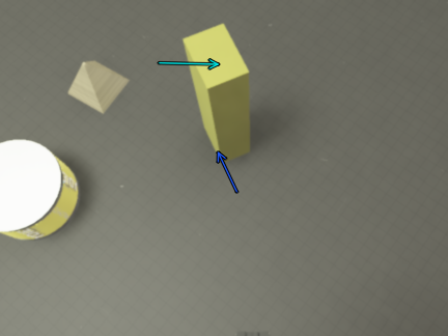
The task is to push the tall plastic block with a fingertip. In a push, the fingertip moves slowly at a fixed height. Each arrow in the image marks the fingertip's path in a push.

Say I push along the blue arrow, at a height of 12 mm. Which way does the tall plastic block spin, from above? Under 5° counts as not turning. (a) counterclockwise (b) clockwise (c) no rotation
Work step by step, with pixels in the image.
The push goes from (236, 191) to (218, 152).
In the image, it goes mostly up.
The center of mass is at (222, 105). Projected to the push's height, it's at (226, 133).
The push's line passes left of the center of mass.
Pushing up, left of the center of mass, turns it clockwise.
Answer: b
